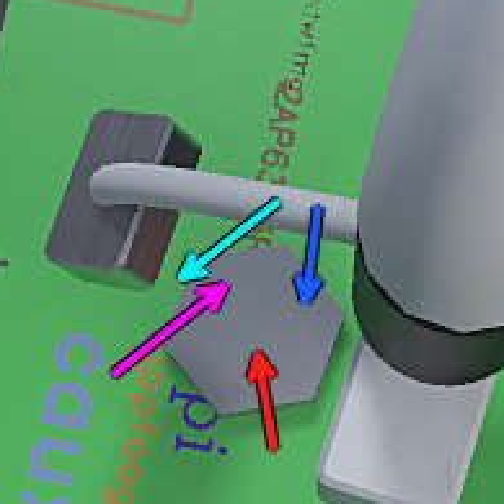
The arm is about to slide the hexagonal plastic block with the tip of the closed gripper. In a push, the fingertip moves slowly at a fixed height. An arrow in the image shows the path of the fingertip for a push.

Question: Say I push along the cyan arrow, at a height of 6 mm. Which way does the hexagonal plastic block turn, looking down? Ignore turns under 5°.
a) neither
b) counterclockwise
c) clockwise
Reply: b
